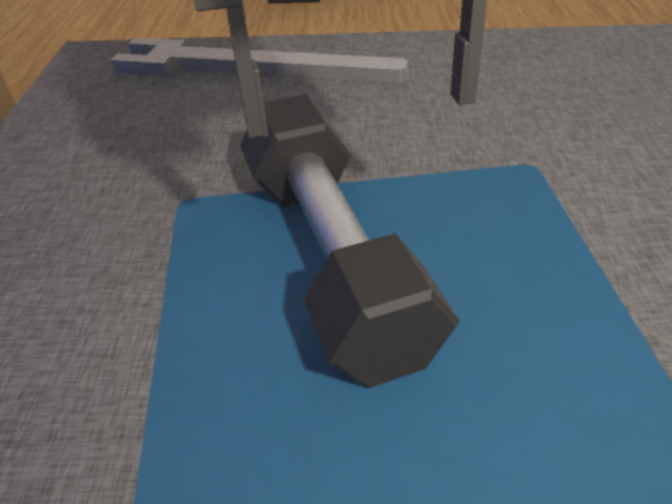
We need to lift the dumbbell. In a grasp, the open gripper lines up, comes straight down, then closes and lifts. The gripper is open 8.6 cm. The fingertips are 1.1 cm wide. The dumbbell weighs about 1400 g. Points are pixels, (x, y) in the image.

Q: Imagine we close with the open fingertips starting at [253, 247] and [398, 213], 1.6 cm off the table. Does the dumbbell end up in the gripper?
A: Yes.
